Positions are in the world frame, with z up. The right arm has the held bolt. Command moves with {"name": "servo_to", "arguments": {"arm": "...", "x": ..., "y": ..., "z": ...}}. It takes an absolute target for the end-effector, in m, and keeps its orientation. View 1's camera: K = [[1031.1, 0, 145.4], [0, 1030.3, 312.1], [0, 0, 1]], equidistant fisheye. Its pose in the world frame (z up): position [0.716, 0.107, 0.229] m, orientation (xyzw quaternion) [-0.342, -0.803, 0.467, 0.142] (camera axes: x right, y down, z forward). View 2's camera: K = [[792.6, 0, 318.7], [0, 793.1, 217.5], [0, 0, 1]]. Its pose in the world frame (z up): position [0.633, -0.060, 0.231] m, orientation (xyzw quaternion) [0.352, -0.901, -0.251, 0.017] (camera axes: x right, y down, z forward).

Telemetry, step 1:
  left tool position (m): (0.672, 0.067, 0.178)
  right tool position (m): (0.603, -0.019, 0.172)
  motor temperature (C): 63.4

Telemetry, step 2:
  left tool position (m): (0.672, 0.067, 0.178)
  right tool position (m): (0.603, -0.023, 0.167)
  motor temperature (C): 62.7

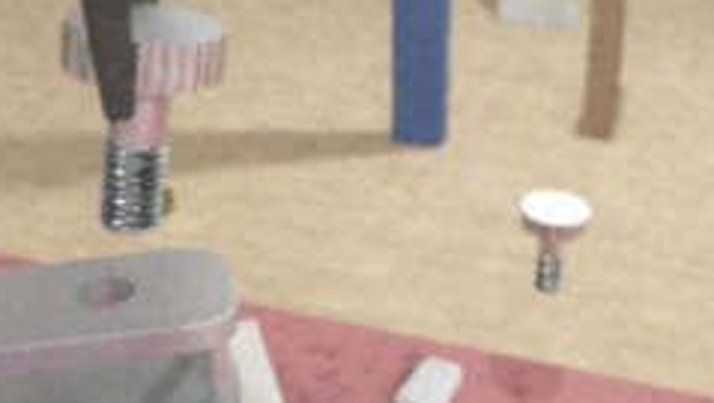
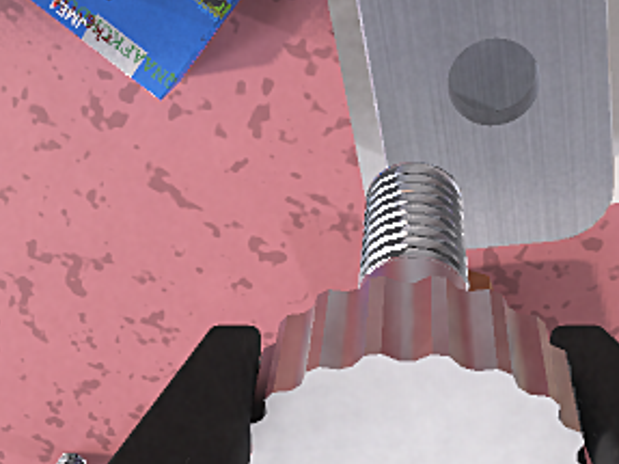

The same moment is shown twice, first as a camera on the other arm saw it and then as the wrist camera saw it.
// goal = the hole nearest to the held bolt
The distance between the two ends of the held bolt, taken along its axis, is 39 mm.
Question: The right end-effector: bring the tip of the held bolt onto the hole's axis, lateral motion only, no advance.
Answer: {"name": "servo_to", "arguments": {"arm": "right", "x": 0.601, "y": -0.036, "z": 0.167}}
